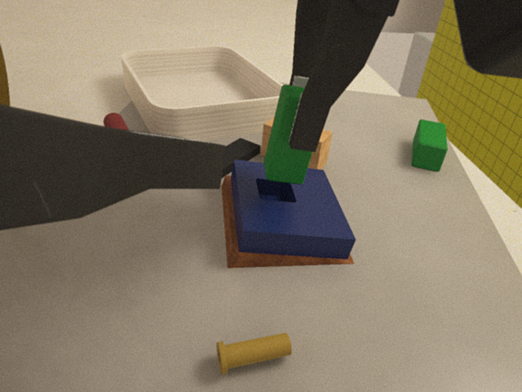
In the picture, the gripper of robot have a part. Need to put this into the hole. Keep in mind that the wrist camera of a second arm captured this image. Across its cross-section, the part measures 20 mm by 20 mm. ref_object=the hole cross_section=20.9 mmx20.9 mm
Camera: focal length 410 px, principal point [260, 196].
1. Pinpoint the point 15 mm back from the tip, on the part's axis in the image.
[288, 149]
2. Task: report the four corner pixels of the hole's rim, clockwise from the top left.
[255, 178], [290, 181], [297, 202], [259, 199]
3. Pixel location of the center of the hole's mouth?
[275, 190]
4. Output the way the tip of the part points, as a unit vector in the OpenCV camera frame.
[-0.20, 0.83, 0.52]
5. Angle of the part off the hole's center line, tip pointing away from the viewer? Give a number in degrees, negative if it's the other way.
-2
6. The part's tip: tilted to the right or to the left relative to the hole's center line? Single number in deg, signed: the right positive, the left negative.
0
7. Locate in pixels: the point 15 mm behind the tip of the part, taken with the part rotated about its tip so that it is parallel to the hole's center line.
[288, 150]
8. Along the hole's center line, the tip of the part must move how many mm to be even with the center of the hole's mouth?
10.8 mm
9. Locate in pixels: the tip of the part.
[282, 174]
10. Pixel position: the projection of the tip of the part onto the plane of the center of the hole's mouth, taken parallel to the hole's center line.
[277, 190]
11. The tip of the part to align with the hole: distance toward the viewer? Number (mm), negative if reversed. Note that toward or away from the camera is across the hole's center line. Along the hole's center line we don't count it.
0.3
